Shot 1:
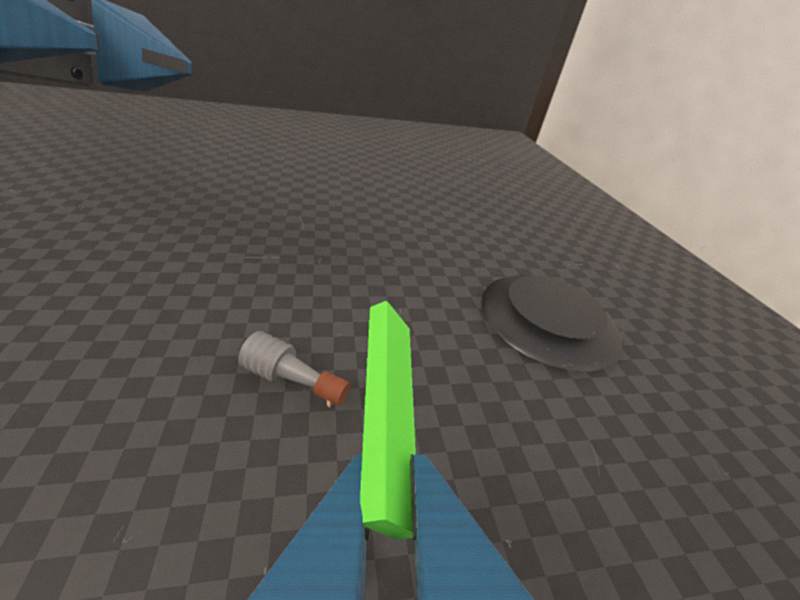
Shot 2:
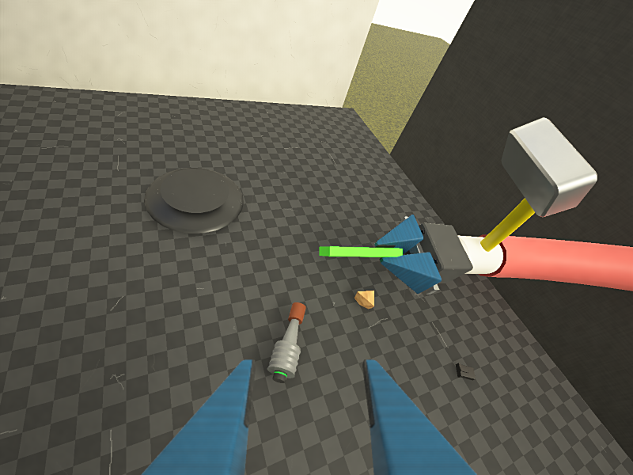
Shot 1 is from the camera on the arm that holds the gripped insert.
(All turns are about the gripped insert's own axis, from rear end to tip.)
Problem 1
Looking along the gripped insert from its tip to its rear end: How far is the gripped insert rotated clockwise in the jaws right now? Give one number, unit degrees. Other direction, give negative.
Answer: 29.3

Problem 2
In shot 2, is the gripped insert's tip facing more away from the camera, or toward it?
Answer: Toward

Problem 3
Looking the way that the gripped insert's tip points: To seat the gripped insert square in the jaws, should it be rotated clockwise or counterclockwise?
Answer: Clockwise
